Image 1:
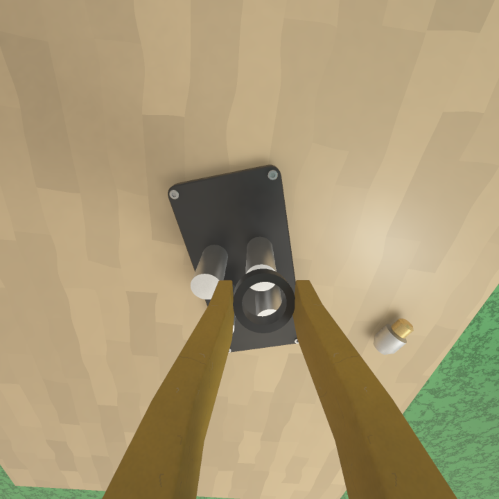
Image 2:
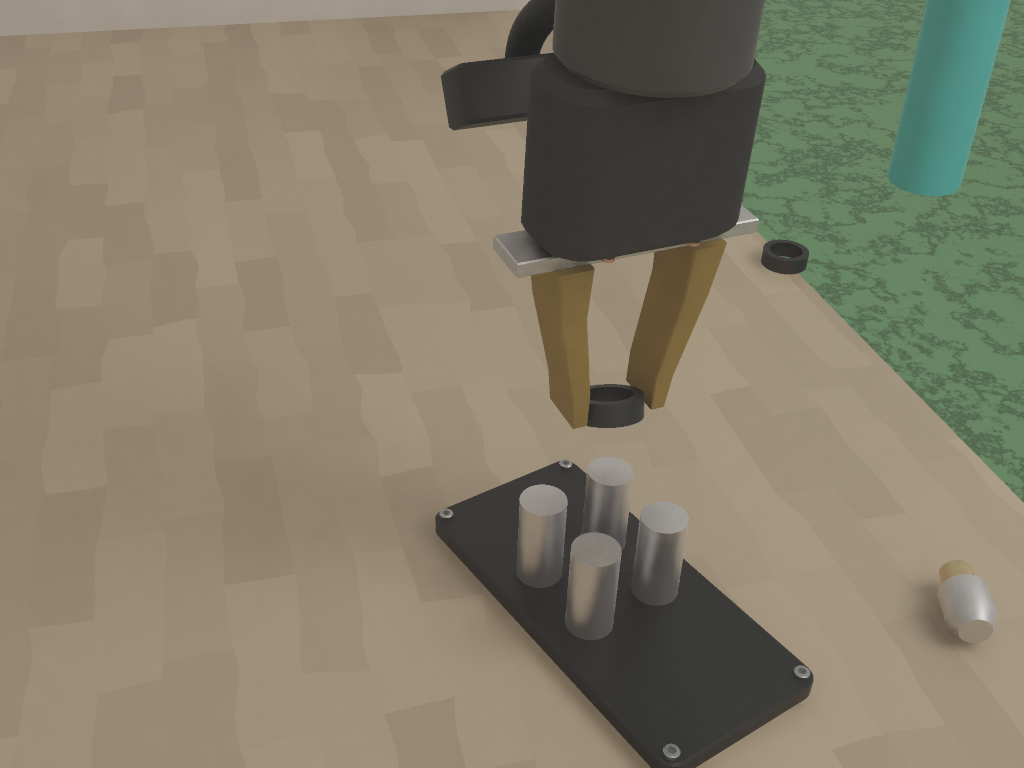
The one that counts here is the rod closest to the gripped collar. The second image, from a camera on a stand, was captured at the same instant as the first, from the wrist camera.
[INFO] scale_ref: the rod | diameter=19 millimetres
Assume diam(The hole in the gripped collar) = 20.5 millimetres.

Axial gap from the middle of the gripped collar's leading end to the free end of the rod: 23.9 mm

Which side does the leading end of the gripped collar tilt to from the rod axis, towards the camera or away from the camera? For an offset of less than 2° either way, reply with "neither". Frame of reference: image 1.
Away

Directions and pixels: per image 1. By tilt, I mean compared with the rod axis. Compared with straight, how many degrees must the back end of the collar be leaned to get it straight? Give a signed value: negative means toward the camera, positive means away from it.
+19°
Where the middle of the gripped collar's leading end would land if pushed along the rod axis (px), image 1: (260, 270)
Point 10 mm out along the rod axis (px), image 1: (261, 288)
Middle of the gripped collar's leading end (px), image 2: (608, 417)
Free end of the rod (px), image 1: (261, 278)
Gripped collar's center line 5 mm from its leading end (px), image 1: (263, 300)

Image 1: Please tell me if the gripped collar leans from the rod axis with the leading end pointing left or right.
Left
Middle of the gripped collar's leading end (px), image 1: (262, 296)
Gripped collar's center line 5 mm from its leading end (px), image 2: (608, 405)

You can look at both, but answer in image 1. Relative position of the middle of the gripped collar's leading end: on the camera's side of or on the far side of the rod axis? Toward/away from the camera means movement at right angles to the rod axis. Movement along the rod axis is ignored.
Camera's side

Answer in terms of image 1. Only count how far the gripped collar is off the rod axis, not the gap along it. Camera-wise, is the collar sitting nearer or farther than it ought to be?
nearer
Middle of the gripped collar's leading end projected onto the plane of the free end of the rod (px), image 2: (604, 463)
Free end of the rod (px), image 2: (610, 471)
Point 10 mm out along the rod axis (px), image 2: (612, 451)
